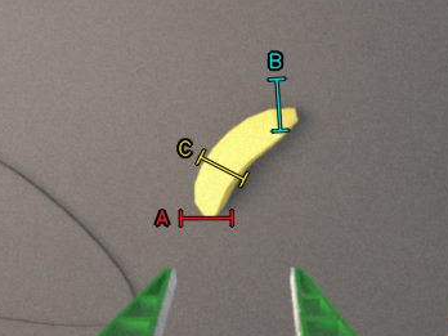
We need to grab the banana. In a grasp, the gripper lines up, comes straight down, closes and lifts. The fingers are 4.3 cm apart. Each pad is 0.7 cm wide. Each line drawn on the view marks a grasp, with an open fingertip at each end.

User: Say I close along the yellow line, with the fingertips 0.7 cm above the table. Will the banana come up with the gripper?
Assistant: Yes.
